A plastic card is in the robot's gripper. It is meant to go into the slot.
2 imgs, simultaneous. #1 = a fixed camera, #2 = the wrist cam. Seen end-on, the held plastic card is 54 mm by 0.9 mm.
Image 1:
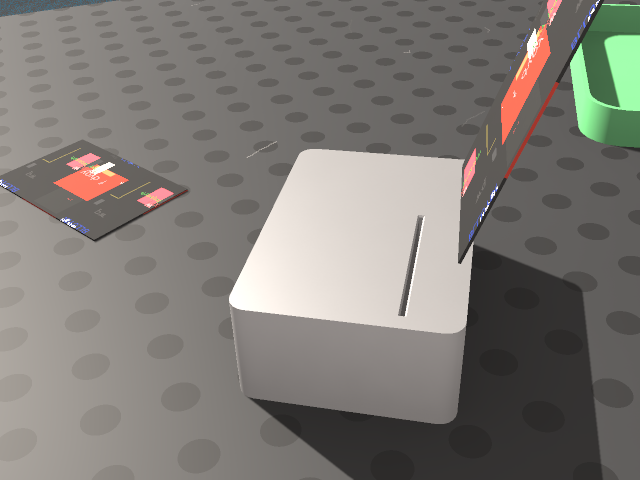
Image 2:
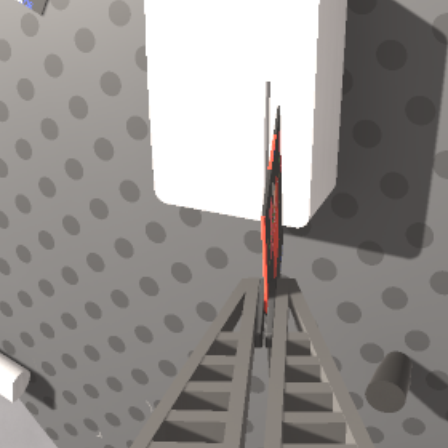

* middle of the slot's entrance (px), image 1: [412, 261]
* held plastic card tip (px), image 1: [461, 210]
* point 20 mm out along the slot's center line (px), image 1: [415, 209]
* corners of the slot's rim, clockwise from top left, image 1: [419, 217], [423, 217], [405, 312], [400, 312]
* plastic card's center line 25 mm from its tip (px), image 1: [496, 143]
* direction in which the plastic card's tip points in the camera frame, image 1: [-0.28, 0.74, 0.60]
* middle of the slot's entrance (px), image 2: [267, 147]
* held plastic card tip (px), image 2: [280, 176]
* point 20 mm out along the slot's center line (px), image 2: [246, 165]
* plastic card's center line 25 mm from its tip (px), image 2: [277, 206]
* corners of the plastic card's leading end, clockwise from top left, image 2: [277, 109], [280, 109], [283, 237], [280, 237]
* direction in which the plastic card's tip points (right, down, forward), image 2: [0.00, -0.55, 0.84]
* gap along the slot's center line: 21.9 mm
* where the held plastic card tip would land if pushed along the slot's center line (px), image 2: [300, 155]
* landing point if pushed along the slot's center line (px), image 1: [456, 267]

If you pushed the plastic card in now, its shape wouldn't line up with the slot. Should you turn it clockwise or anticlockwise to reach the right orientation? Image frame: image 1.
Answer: Turn it clockwise.

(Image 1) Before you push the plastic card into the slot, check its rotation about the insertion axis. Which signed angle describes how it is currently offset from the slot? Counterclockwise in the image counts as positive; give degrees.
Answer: +2°

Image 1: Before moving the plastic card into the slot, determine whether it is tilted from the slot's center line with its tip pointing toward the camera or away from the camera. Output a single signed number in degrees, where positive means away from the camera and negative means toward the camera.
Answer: 1

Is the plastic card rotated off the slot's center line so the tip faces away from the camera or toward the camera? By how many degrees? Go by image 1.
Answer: 1° away

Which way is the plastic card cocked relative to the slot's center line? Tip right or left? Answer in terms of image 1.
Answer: left

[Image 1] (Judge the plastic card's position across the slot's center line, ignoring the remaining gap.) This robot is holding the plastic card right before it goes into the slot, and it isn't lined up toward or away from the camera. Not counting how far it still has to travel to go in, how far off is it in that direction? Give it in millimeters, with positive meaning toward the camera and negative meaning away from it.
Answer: +1.9 mm

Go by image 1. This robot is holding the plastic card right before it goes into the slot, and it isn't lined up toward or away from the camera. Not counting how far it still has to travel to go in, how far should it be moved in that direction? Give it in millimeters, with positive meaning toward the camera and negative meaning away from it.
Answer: -1.9 mm

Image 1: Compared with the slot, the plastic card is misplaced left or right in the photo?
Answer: Right

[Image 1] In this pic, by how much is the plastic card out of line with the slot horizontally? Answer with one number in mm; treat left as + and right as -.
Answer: -14.1 mm

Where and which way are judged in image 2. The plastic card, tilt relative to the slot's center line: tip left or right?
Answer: left

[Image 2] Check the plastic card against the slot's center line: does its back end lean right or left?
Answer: right
